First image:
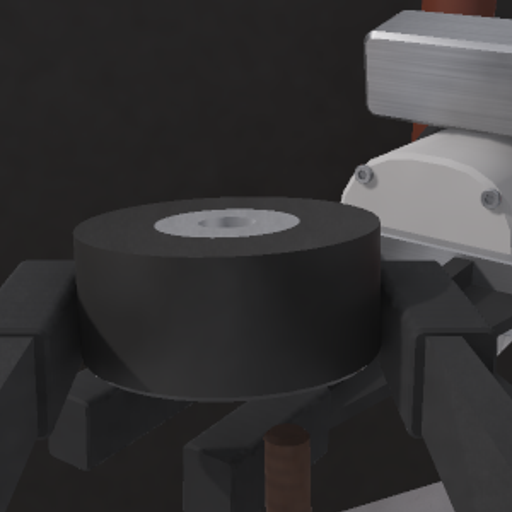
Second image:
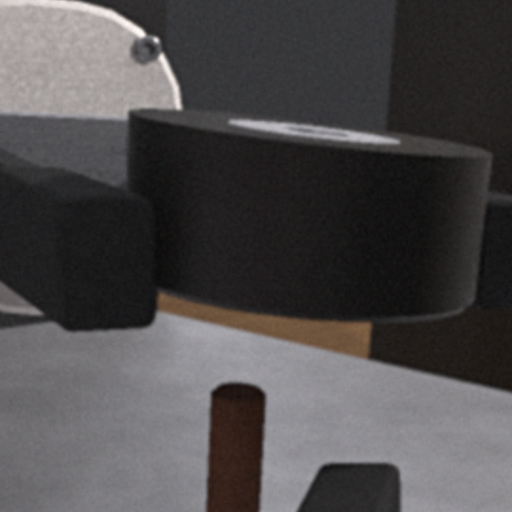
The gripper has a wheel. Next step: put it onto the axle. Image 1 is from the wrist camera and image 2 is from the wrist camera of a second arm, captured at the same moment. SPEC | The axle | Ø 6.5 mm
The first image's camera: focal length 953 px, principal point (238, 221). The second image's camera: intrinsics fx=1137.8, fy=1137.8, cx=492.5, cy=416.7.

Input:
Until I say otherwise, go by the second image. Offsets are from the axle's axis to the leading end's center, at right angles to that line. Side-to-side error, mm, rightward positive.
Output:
6.9 mm
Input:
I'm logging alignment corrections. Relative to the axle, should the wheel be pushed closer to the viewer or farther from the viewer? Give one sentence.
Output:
It should be pushed closer to the viewer.
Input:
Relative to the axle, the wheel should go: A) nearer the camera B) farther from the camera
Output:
A
